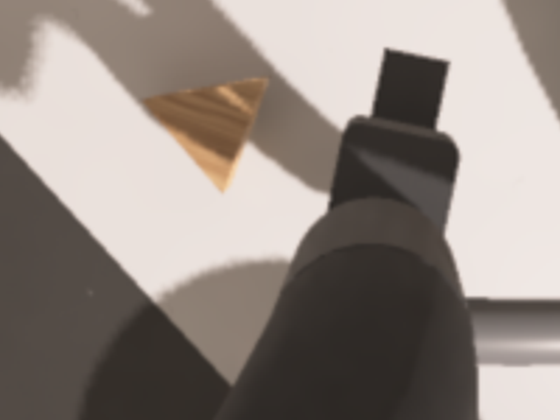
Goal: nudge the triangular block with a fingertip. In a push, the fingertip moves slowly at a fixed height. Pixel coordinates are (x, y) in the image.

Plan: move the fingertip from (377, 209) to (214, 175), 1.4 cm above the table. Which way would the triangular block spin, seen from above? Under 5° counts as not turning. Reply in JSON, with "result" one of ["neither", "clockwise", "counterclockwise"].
{"result": "clockwise"}
